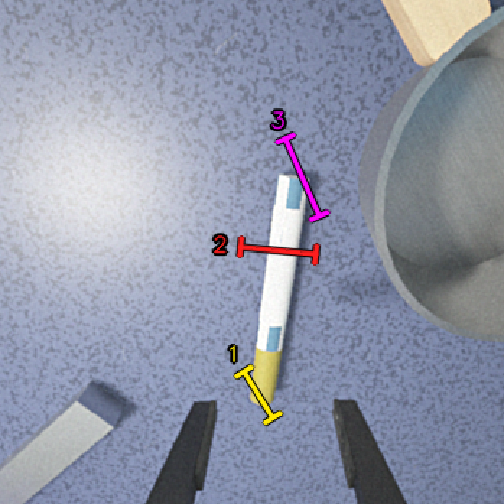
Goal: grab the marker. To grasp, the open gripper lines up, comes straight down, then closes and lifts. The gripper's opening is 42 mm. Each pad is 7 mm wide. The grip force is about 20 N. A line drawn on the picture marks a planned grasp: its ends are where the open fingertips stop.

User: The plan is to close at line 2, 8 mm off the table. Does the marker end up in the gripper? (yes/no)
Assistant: yes
